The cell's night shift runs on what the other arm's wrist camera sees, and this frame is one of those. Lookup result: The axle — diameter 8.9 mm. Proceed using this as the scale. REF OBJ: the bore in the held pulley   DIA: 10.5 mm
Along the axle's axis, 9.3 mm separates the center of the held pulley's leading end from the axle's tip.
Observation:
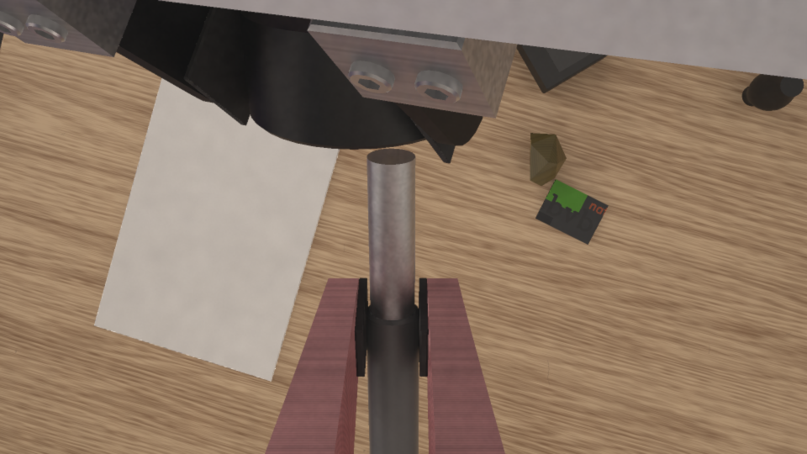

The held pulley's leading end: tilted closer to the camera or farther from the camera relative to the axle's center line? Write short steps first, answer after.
If it were straight, the held pulley would be seen about 74° from end-on
It's seen about 70° from end-on
Its tail end leans 74 - 70 = 4° closer to the camera, so its leading end points farther from the camera
Final answer: Farther
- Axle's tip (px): (391, 156)
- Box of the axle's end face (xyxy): [366, 148, 415, 164]
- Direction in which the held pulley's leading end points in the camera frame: [0.00, 0.88, 0.48]
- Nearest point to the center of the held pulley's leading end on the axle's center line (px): (390, 106)
